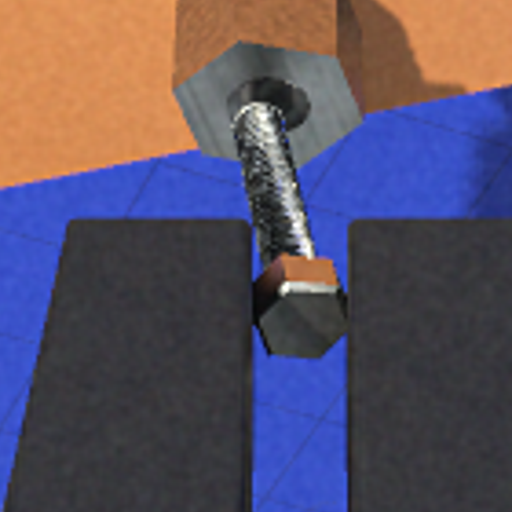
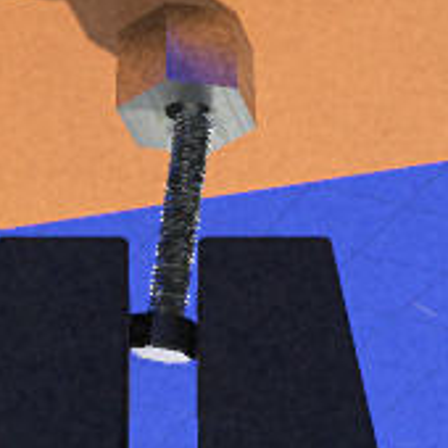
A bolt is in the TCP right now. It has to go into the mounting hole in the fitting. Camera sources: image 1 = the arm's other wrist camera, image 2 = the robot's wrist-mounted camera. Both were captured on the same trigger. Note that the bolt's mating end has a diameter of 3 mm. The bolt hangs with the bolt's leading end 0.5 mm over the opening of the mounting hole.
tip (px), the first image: [257, 123]
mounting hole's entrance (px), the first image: [268, 106]
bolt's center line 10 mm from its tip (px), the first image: [281, 228]
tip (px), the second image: [194, 118]
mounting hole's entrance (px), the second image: [186, 118]
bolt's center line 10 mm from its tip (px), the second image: [176, 245]
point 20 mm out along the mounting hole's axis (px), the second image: [189, 360]
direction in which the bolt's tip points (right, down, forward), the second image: [0.14, -0.87, 0.48]
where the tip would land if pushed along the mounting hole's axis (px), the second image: [194, 112]
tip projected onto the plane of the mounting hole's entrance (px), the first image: [257, 116]
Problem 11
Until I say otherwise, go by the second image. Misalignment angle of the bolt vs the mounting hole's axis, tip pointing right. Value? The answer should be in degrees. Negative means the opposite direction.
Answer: 9
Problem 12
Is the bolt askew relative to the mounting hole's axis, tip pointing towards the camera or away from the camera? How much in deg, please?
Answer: 14° towards
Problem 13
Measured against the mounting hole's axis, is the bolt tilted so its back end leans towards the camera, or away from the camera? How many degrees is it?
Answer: 14° away
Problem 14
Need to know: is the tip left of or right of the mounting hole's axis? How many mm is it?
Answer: 1 mm right
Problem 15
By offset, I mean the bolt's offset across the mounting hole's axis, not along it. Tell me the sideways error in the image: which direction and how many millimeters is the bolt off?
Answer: Right, 1 mm
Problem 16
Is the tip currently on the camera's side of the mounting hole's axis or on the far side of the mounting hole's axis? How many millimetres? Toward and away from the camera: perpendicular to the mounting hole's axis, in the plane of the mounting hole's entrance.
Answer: 1 mm to the camera's side
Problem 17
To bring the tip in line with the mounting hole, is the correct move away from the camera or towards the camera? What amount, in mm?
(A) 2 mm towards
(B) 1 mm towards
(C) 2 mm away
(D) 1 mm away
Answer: D
